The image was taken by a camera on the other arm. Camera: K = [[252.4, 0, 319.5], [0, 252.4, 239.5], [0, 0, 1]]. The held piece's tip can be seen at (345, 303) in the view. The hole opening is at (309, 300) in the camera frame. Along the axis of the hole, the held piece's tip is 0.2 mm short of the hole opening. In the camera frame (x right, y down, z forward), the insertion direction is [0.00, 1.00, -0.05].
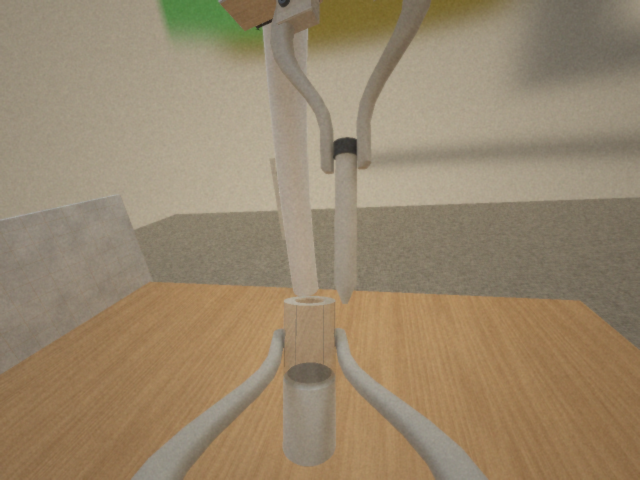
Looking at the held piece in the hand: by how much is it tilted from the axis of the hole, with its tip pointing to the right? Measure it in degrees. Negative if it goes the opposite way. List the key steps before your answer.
Tip at (345, 303)
50 mm back along its center line: (346, 179)
If it were straight, that would be at (344, 179)
The difference has a component of 1.7 px to the right
At about 2.45 px/mm, that's 1.7 / 2.45 = 0.7 mm
Its back end leans asin(0.7 / 50) = 1° that way, so its tip points to the left
=> -1
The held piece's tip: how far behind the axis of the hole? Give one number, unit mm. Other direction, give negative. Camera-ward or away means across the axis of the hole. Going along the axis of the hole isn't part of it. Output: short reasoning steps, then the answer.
Tip at (345, 303), hole at (309, 300)
Gap along the axis ≈ 0.2 mm
Pushed straight in, it lands at (345, 303)
Its miss has a component of 3.5 px toward the viewer
Scale that way ≈ 0.47 px/mm
Offset = 3.5 / 0.47 = 7.4 mm
=> -7.4
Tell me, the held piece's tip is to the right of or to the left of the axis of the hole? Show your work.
Tip at (345, 303), hole at (309, 300)
Gap along the axis ≈ 0.2 mm
Pushed straight in, it lands at (345, 303)
Its miss has a component of 35.2 px to the right
Scale that way ≈ 2.42 px/mm
Offset = 35.2 / 2.42 = 14.5 mm
=> right
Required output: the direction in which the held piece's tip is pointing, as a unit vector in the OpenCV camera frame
[-0.01, 1.00, -0.06]
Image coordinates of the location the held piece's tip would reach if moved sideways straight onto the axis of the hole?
(309, 299)
